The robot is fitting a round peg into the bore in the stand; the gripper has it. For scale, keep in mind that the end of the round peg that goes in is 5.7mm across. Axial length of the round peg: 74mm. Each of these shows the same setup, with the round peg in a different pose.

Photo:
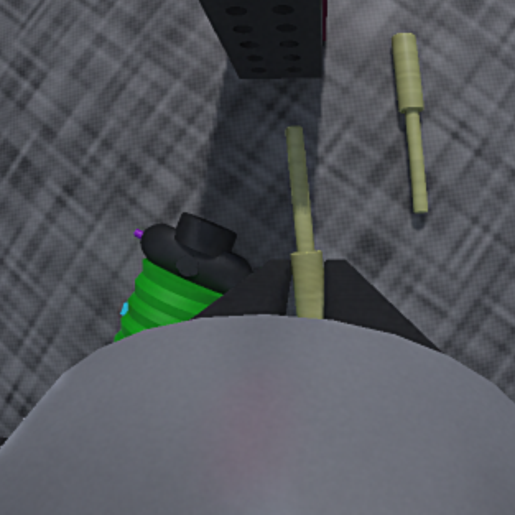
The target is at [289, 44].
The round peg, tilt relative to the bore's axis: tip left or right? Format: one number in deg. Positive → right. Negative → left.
-6
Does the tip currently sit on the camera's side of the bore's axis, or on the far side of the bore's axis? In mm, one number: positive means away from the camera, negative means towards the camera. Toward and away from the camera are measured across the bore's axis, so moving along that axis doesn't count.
+1
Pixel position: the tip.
[293, 127]
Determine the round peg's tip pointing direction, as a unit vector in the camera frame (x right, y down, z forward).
[-0.10, -0.99, 0.06]

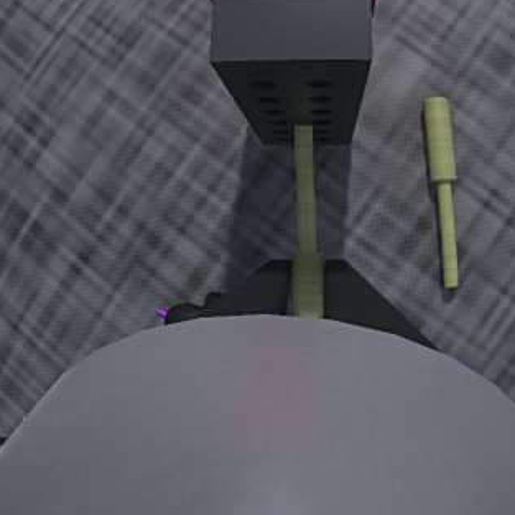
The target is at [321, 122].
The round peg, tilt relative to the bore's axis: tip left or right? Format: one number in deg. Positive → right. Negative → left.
-2
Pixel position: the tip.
[303, 124]
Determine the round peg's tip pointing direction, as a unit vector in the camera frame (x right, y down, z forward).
[-0.03, -1.00, -0.06]

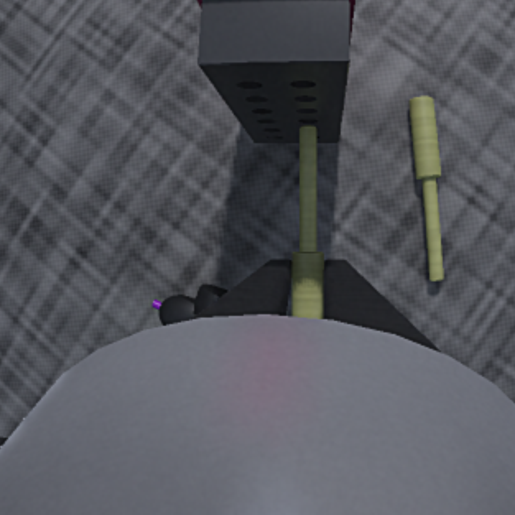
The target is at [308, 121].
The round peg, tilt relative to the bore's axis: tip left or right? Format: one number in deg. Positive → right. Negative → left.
0
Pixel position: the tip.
[308, 126]
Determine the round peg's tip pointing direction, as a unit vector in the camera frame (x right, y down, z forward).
[0.00, -1.00, 0.07]

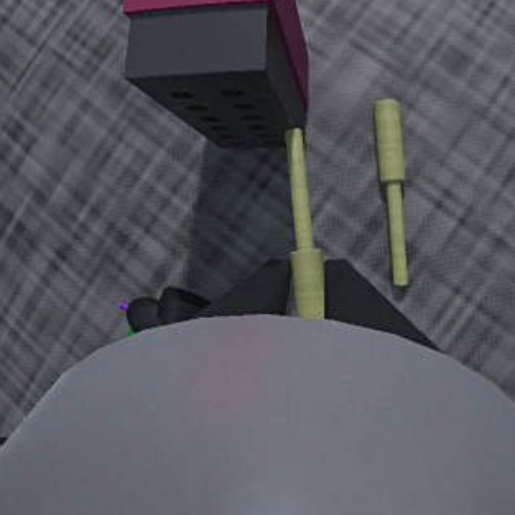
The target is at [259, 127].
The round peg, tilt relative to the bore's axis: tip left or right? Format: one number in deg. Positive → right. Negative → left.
-6
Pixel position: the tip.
[293, 130]
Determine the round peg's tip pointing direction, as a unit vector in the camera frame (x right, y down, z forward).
[-0.11, -0.98, 0.17]

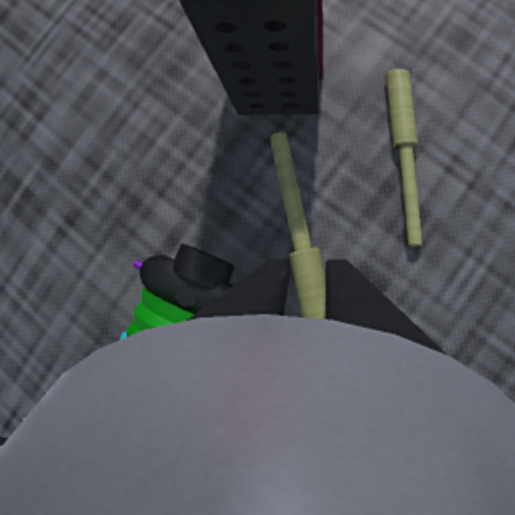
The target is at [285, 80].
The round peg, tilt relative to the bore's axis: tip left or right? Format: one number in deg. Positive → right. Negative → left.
-13
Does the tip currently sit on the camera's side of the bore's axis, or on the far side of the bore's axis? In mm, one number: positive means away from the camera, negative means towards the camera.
0
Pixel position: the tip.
[277, 133]
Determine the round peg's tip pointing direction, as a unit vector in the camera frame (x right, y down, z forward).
[-0.22, -0.96, 0.19]

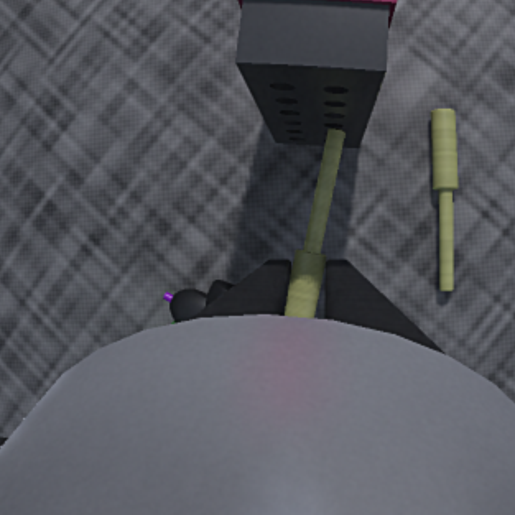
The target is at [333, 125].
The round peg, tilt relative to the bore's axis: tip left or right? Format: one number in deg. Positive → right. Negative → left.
+8
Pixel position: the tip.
[337, 129]
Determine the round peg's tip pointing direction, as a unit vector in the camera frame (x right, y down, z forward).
[0.20, -0.98, 0.08]
